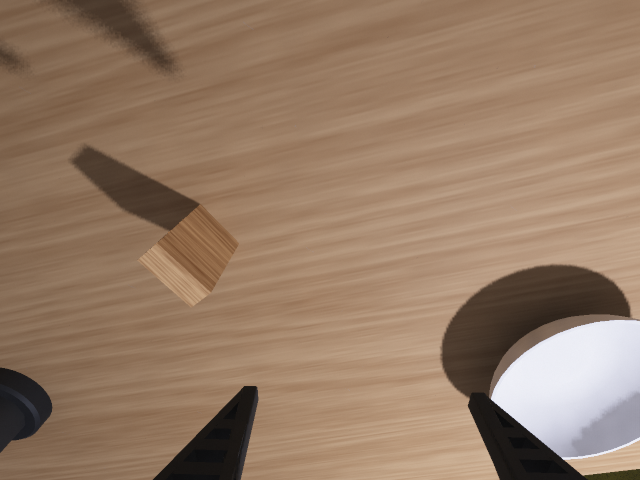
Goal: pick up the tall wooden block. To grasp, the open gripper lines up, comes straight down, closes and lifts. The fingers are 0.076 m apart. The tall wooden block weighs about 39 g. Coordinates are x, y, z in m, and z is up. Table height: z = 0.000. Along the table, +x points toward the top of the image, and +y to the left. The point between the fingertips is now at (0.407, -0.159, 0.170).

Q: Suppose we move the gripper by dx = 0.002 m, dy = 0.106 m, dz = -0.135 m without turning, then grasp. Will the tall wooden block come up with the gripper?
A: Yes

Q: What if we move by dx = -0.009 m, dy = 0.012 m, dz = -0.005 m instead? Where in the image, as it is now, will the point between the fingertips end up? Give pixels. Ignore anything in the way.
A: (330, 400)

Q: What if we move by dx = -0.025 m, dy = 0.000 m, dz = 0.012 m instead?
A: (362, 475)
